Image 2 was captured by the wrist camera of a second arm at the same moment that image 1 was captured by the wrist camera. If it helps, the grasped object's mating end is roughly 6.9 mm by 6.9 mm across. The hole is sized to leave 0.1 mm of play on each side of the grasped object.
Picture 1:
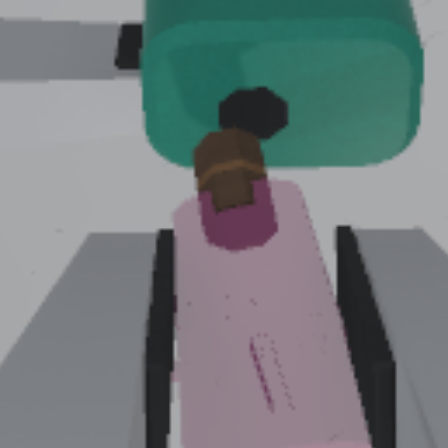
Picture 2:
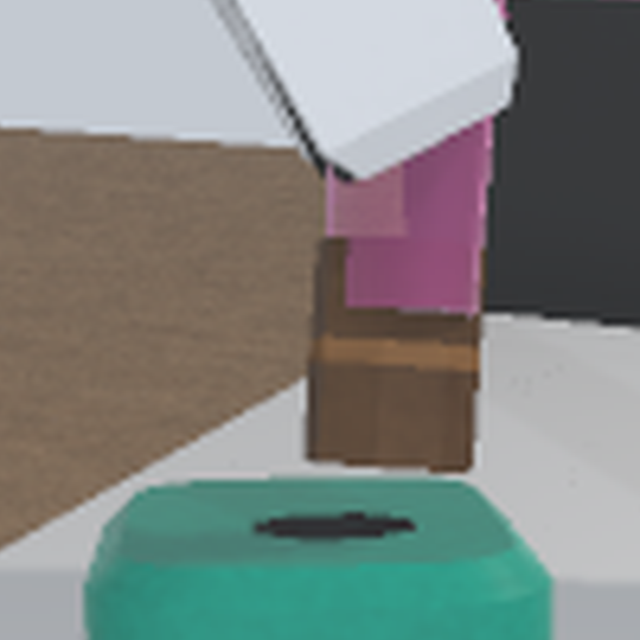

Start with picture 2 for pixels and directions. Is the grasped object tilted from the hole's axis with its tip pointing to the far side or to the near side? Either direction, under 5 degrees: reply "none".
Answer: near side

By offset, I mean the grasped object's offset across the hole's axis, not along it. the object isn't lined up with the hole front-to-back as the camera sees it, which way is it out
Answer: forward, toward the camera

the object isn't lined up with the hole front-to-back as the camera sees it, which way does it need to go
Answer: back, away from the camera

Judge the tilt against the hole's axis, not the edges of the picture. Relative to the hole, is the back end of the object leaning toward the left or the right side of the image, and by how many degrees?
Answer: Toward the right side, 5 degrees

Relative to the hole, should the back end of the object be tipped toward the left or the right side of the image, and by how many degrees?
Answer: Toward the left side, 5 degrees

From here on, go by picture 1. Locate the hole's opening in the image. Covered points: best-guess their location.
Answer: [252, 114]

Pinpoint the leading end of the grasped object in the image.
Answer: [227, 151]

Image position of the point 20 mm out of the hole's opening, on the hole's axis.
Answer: [261, 262]

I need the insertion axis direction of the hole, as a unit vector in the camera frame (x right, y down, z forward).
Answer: [0.03, -0.54, 0.84]

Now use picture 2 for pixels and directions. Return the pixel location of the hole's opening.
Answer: [333, 526]

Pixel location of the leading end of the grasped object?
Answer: [387, 467]

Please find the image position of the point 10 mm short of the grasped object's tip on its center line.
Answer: [401, 239]

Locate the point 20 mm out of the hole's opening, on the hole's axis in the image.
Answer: [322, 79]

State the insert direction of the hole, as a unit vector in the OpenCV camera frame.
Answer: [0.03, 1.00, 0.07]

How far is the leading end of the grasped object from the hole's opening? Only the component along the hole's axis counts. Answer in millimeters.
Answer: 3.0 mm

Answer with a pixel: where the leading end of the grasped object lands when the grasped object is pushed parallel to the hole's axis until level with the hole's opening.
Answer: [388, 534]

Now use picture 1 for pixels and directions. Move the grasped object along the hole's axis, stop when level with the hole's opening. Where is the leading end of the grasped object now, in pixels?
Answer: [226, 131]

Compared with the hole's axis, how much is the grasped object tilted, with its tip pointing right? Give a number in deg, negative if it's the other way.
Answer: -6

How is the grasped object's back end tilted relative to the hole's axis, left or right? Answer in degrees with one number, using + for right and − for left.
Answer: +6
